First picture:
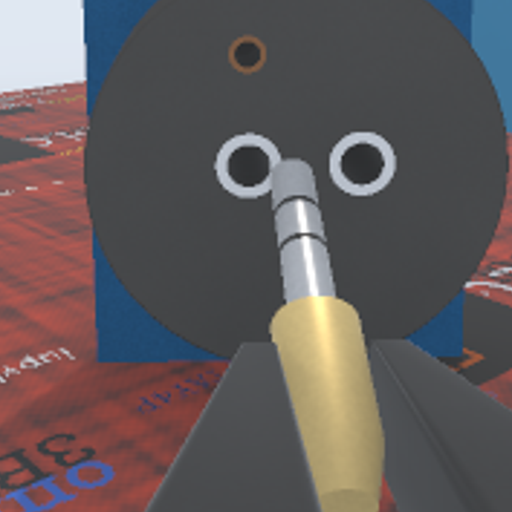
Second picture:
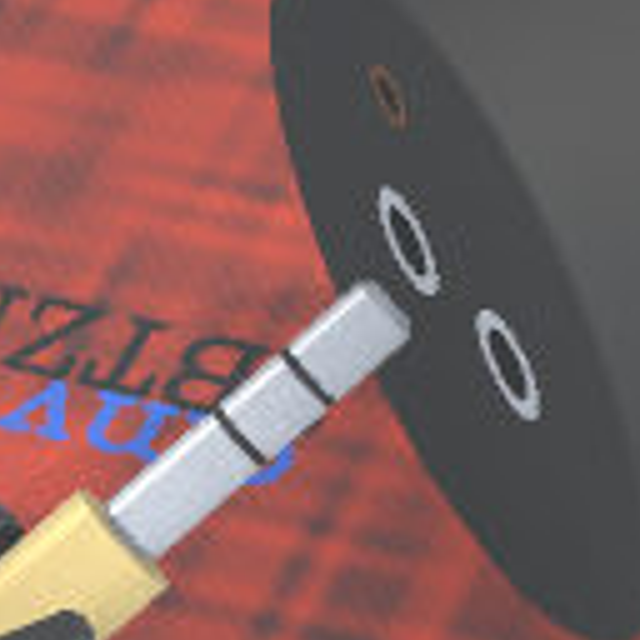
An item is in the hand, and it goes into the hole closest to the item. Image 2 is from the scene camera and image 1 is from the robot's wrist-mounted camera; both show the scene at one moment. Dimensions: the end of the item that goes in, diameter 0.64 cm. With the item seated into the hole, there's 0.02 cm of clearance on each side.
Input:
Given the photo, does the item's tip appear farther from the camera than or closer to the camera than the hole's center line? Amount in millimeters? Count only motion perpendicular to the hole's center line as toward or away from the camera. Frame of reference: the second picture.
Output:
4 mm closer
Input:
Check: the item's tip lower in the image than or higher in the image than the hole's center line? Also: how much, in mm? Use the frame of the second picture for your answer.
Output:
4 mm lower
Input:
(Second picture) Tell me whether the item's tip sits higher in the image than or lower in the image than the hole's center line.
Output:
lower
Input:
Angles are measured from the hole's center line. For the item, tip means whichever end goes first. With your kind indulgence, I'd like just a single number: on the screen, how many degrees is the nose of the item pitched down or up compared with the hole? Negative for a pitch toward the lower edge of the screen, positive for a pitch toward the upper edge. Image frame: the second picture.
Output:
+17°
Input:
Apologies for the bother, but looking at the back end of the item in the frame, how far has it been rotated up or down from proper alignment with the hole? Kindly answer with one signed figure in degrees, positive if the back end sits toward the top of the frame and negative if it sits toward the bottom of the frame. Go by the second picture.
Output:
-17°
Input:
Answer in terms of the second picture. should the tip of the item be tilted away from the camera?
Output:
yes
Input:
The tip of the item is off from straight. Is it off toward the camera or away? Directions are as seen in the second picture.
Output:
toward
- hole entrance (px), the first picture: (248, 166)
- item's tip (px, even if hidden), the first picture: (290, 171)
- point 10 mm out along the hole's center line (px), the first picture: (252, 183)
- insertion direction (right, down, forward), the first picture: [0.01, -0.17, 0.98]
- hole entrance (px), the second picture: (407, 241)
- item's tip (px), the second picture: (392, 302)
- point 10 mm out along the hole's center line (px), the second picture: (304, 288)
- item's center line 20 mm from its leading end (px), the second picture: (214, 458)
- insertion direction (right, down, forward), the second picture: [0.82, -0.39, 0.43]
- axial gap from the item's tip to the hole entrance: 5 mm
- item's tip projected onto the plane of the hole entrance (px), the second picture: (441, 280)
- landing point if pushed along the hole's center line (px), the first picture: (287, 163)
